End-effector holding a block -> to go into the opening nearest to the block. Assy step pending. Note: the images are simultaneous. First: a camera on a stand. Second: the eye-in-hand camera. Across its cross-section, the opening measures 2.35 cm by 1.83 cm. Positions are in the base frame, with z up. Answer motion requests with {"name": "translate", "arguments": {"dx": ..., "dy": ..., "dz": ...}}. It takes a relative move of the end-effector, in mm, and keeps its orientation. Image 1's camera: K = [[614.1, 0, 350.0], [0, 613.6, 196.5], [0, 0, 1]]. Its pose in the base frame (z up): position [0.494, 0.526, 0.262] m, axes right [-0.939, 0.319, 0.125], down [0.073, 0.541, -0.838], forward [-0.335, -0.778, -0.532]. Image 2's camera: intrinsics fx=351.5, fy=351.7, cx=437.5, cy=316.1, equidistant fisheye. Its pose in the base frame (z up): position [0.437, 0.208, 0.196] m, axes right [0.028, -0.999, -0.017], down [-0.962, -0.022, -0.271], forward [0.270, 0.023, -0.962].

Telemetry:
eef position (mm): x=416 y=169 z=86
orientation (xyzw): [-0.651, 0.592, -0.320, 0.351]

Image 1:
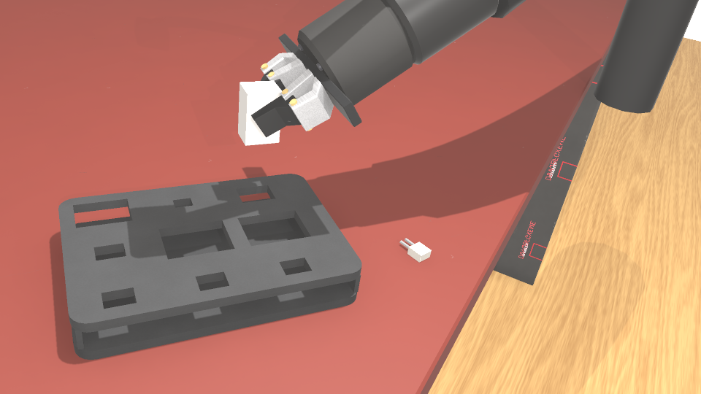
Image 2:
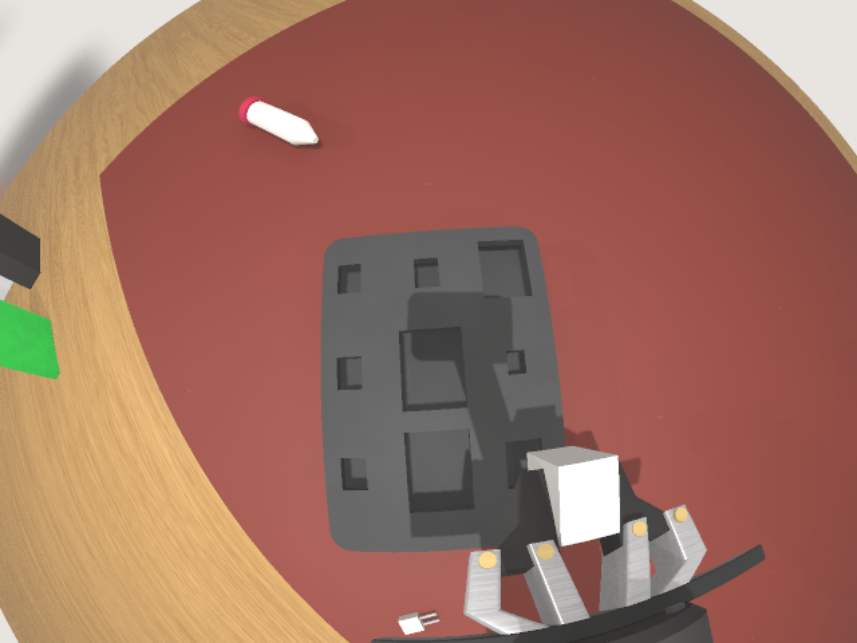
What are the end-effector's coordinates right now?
x=416 y=169 z=86
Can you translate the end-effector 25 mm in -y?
{"name": "translate", "arguments": {"dx": 0, "dy": -25, "dz": 0}}
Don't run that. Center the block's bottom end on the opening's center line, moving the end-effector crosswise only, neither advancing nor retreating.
{"name": "translate", "arguments": {"dx": 0, "dy": 0, "dz": 0}}
